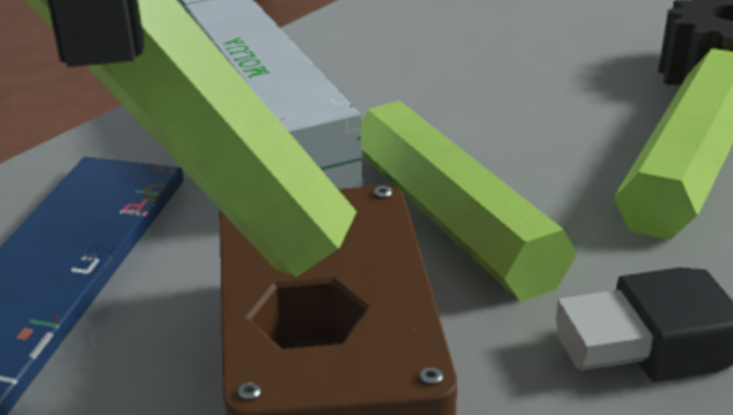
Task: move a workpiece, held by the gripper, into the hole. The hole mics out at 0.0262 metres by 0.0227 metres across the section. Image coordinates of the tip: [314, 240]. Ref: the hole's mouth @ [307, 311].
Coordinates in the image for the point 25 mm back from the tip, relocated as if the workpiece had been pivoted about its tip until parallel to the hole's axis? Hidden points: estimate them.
[308, 139]
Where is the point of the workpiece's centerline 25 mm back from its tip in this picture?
[242, 159]
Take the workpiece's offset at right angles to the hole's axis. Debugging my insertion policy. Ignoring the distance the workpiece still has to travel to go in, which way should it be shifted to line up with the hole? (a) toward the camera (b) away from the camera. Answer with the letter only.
a
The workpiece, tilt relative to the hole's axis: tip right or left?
right
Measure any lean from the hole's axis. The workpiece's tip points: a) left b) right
b
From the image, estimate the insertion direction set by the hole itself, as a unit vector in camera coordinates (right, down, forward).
[0.09, 0.80, 0.59]
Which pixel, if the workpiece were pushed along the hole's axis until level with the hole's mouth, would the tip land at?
[317, 301]
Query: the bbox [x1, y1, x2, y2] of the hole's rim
[253, 280, 362, 345]
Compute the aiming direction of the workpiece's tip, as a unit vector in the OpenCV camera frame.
[0.63, 0.66, 0.40]
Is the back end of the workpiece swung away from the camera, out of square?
Yes
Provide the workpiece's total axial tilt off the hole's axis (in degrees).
34
